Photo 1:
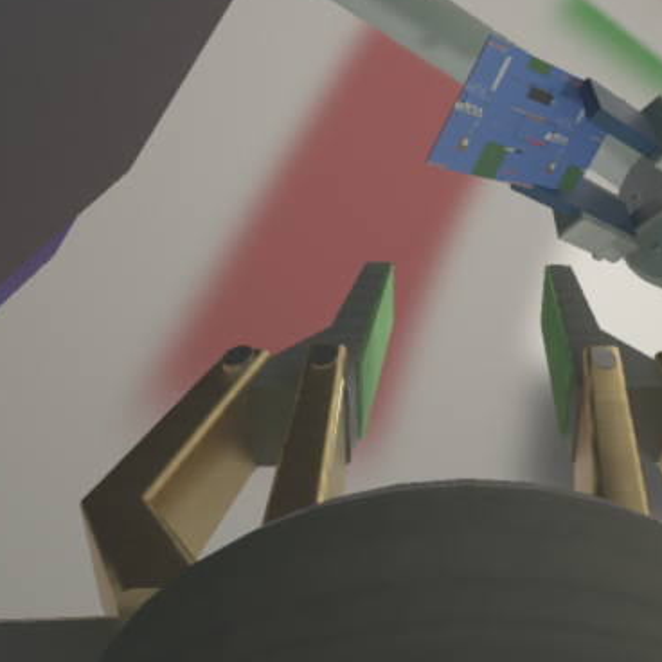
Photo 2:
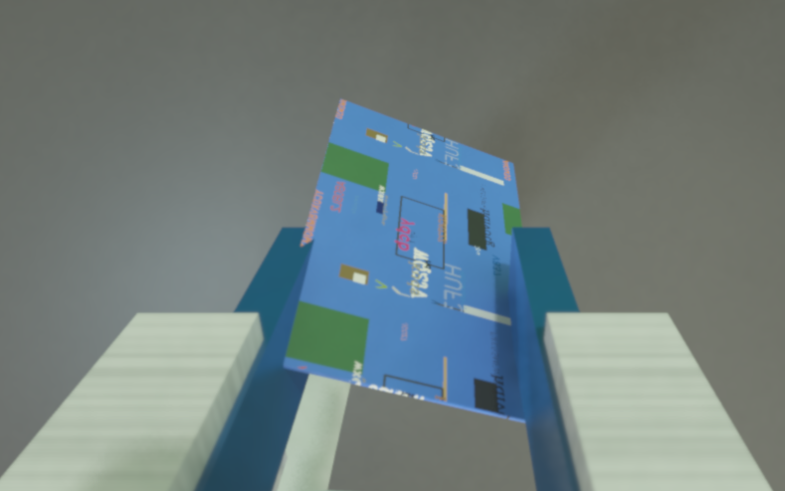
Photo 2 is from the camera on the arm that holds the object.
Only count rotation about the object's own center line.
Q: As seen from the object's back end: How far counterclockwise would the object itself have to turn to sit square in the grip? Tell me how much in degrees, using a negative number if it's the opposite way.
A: 24
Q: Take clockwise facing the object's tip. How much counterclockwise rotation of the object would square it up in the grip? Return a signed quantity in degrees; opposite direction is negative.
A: -24
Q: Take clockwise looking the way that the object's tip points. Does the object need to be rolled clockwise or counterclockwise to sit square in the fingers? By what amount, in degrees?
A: 24° counterclockwise
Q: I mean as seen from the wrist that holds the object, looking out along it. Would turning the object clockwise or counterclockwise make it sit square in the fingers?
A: Counterclockwise
